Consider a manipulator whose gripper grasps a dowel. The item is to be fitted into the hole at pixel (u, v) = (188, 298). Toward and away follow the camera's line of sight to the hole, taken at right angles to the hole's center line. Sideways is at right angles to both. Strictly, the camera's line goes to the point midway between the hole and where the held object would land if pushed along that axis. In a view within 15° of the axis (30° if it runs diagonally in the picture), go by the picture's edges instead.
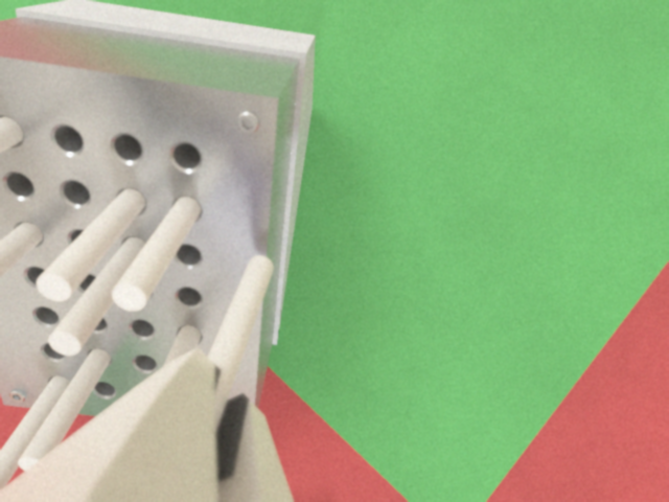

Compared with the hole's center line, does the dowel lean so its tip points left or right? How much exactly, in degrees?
Right, 2 deg

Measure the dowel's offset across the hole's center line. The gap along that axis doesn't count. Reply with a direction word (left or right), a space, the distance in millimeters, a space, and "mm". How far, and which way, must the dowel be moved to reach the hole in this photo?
left 12.6 mm

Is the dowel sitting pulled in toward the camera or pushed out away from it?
Pulled in toward the camera, 20.5 mm.

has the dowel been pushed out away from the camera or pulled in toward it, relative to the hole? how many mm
pulled in toward the camera, 20.5 mm

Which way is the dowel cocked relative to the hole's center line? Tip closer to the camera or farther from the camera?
Closer
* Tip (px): (261, 266)
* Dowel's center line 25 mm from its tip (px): (229, 345)
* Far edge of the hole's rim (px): (185, 306)
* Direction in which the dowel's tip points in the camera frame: [0.10, -0.54, 0.84]
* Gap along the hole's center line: 5.9 mm
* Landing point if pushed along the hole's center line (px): (265, 252)
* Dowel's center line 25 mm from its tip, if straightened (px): (237, 342)
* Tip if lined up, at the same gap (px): (181, 313)
